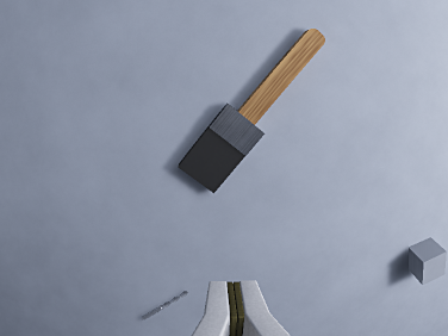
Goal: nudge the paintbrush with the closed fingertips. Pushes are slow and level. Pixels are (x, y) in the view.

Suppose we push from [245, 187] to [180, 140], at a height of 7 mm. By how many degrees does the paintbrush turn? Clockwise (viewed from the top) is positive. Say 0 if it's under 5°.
35

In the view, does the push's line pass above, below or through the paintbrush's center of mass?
Below it

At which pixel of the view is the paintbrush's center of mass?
[246, 117]

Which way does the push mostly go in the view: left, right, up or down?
left
